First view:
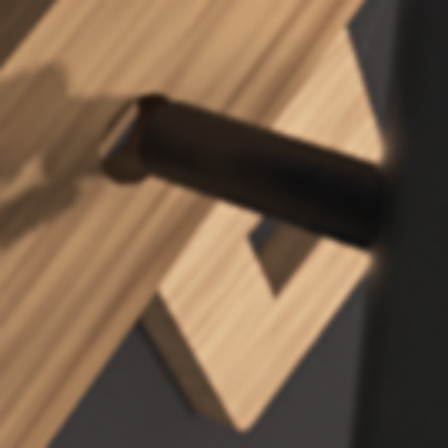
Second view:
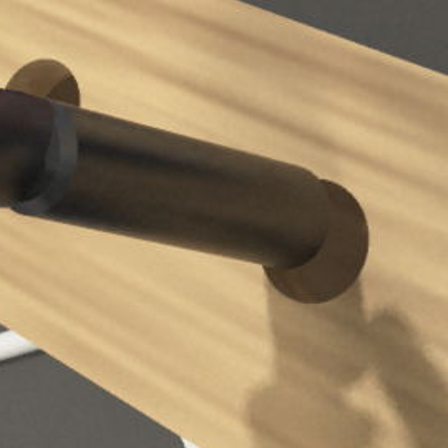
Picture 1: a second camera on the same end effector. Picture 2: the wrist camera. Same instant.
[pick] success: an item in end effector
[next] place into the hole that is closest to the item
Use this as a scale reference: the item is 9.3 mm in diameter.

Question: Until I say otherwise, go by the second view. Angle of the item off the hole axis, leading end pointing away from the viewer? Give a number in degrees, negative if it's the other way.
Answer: -5

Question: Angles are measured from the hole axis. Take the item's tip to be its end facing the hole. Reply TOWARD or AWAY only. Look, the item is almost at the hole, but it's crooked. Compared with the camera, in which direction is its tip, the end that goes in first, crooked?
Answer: TOWARD

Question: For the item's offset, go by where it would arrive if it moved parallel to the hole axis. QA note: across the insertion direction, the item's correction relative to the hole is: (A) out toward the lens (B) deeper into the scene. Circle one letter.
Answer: A

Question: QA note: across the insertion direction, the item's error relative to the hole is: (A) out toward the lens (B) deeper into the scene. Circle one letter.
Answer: B

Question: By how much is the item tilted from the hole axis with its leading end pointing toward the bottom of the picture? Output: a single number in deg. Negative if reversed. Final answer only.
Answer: -4

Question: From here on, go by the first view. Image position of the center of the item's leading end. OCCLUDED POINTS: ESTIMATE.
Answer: (165, 138)

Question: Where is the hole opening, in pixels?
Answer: (140, 139)

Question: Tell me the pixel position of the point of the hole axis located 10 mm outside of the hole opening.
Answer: (207, 171)

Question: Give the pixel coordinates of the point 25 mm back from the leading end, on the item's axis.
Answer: (342, 197)

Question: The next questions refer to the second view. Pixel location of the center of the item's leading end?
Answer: (293, 218)

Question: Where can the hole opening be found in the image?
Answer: (312, 240)

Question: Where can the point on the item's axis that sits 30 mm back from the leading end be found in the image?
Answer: (62, 163)

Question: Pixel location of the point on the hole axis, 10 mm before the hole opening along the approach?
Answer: (251, 220)

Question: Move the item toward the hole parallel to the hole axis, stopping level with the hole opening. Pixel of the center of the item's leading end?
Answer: (303, 221)

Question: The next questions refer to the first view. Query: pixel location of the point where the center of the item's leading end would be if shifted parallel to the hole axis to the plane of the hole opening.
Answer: (154, 133)

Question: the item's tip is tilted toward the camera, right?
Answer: no
